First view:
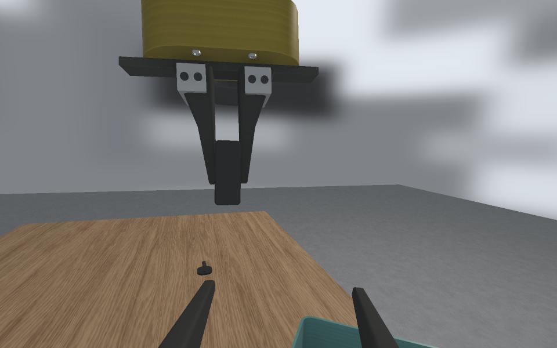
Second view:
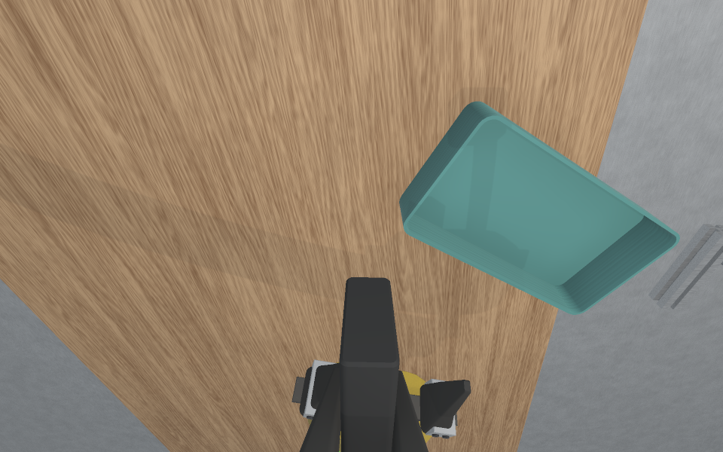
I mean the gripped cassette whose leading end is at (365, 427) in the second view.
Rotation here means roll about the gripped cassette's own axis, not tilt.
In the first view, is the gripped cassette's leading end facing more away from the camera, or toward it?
toward
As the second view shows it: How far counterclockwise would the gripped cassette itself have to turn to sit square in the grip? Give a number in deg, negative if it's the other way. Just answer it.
-2
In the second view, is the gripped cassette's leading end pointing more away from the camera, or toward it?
away
